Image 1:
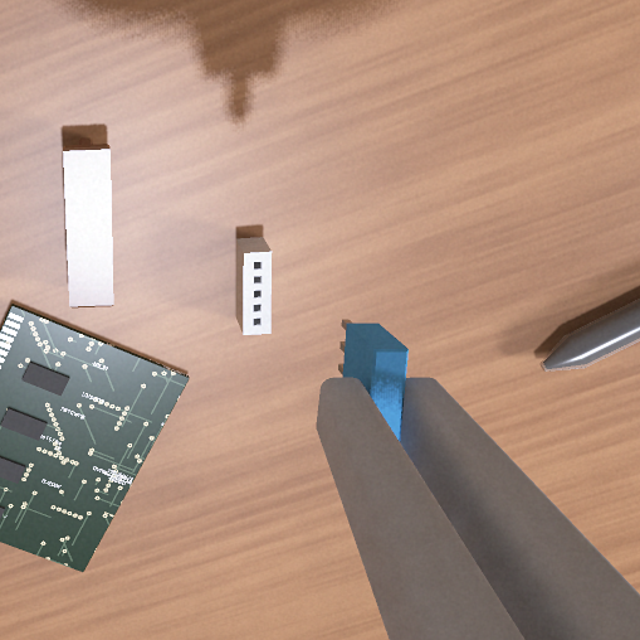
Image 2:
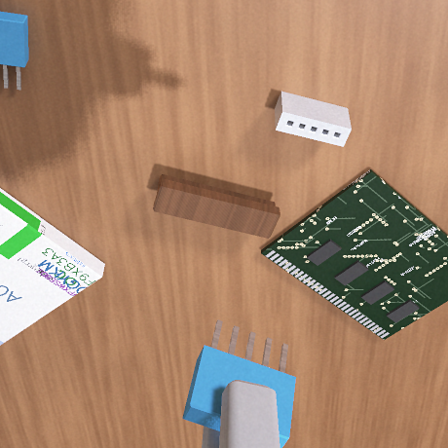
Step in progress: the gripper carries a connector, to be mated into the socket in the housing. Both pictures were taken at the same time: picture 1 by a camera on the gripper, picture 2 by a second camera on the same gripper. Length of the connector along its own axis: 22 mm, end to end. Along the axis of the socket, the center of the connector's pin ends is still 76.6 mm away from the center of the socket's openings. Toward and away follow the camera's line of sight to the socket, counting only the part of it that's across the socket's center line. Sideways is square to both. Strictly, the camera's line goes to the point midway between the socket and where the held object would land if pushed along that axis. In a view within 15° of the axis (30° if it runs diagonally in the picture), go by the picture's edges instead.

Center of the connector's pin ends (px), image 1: (341, 366)
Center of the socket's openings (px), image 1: (257, 294)
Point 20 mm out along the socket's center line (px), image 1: (274, 328)
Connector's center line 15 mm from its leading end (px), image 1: (370, 398)
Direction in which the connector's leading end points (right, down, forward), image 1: [0.01, -0.26, 0.97]
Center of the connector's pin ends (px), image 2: (252, 333)
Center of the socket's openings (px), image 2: (313, 129)
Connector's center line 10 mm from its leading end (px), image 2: (245, 373)
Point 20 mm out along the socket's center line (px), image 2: (318, 173)
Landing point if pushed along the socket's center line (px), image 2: (251, 117)
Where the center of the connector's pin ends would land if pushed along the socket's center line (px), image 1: (253, 220)

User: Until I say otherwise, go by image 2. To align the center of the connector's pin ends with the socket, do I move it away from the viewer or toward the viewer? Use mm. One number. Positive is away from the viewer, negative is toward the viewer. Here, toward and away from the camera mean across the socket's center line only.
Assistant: 5.4

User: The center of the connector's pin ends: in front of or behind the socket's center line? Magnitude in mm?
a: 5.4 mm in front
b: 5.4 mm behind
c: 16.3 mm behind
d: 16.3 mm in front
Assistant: a

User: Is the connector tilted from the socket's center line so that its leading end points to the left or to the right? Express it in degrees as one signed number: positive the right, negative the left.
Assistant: 8

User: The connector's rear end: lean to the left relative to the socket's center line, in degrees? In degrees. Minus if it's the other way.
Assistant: 8

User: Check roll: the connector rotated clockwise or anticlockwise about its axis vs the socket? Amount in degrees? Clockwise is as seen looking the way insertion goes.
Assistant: 4 degrees clockwise

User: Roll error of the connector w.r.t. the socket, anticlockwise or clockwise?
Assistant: Clockwise

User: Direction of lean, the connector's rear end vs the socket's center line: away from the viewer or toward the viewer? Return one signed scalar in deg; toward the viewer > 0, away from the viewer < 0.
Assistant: 3

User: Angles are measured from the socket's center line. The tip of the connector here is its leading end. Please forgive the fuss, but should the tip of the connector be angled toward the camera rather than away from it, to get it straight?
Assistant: Yes

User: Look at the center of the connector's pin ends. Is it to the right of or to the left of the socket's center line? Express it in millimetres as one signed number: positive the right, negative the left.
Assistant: -17.1
